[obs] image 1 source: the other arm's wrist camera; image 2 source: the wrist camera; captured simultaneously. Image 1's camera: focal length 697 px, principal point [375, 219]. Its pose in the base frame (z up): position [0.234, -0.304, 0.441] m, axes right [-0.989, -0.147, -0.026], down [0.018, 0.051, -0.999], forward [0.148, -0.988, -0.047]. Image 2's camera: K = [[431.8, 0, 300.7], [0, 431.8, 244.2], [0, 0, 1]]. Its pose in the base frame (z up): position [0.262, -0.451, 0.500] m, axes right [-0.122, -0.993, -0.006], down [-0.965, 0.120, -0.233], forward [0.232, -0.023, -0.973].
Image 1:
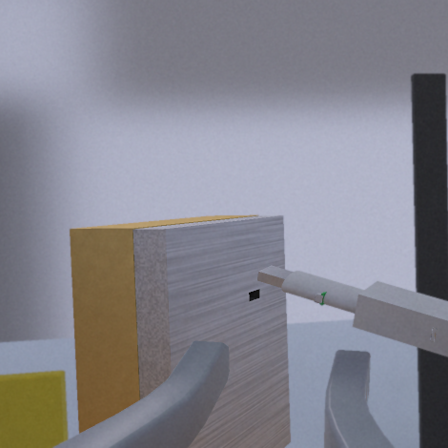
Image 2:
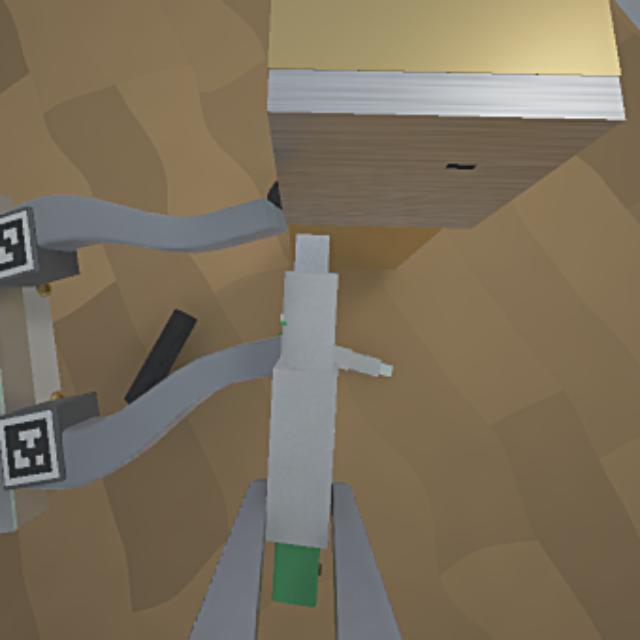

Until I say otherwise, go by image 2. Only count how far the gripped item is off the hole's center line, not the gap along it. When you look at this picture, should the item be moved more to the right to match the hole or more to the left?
right

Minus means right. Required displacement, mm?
-29.6 mm

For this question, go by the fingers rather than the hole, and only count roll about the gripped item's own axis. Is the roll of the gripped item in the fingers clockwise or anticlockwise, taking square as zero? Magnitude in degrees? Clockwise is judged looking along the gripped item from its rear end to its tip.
anticlockwise, 6°

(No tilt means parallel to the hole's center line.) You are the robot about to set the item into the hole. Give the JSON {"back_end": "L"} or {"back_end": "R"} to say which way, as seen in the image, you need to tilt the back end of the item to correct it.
{"back_end": "R"}

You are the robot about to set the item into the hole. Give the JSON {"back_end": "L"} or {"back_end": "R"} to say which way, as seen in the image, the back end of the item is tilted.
{"back_end": "L"}

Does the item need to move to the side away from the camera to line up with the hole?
Yes

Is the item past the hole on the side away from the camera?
No

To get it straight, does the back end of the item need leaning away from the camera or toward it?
Toward the camera

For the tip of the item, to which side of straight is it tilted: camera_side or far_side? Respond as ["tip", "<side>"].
["tip", "camera_side"]

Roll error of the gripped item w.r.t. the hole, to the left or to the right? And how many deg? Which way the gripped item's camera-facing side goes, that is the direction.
left, 6°
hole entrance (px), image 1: [254, 295]
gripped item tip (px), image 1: [264, 272]
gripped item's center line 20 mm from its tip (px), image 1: [345, 297]
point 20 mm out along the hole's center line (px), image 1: [321, 296]
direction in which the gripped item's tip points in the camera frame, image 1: [-0.92, -0.24, 0.30]
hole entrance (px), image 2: [460, 166]
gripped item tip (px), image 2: [313, 234]
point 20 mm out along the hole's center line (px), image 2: [466, 255]
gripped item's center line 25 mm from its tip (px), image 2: [306, 367]
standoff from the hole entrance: 19.3 mm
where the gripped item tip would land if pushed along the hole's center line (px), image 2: [315, 140]
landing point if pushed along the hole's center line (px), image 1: [189, 271]
